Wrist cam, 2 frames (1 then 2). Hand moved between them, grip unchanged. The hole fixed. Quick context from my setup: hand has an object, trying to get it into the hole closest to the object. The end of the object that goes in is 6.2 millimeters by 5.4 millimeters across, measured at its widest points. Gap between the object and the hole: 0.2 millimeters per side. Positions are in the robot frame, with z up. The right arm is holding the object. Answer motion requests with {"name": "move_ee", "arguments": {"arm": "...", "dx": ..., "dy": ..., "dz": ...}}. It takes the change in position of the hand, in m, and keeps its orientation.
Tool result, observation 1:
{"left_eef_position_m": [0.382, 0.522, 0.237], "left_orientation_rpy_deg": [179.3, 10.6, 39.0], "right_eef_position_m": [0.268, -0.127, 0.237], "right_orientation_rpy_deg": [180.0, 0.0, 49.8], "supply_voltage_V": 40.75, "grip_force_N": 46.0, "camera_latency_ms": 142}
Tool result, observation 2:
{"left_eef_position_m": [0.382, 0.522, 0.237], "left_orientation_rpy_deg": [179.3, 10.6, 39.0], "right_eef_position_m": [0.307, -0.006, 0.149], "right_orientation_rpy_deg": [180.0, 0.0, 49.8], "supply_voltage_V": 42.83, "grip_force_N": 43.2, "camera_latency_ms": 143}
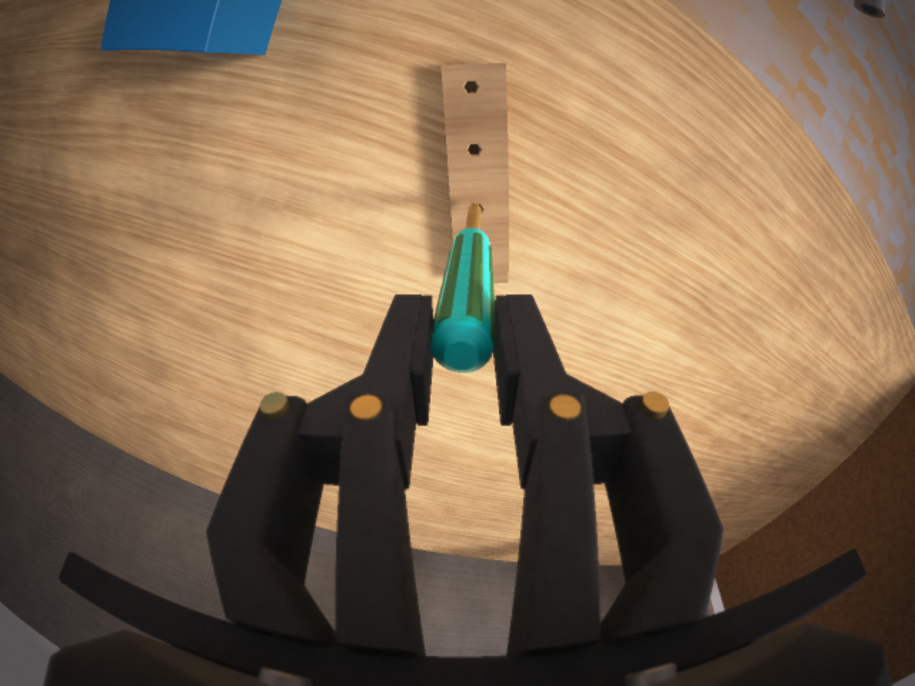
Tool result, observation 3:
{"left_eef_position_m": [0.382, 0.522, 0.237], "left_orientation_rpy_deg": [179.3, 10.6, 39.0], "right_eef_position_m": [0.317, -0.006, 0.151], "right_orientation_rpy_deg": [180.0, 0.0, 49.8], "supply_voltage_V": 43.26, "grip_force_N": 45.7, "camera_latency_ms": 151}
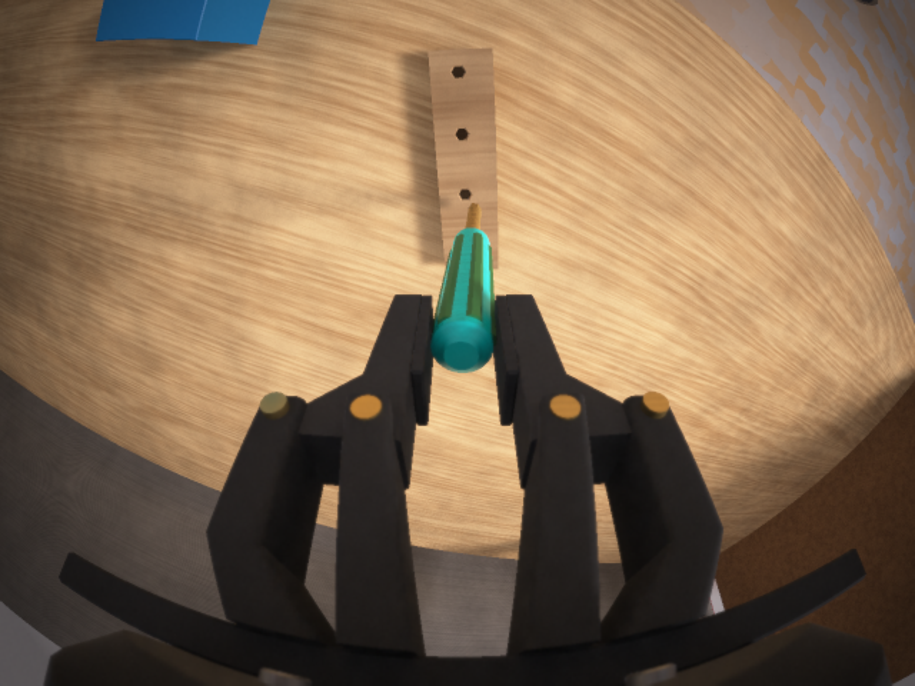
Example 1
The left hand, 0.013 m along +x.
{"name": "move_ee", "arguments": {"arm": "left", "dx": 0.013, "dy": 0.000, "dz": 0.000}}

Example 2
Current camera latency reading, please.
151 ms

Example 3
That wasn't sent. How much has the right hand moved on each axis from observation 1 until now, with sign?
[0.049, 0.121, -0.086]
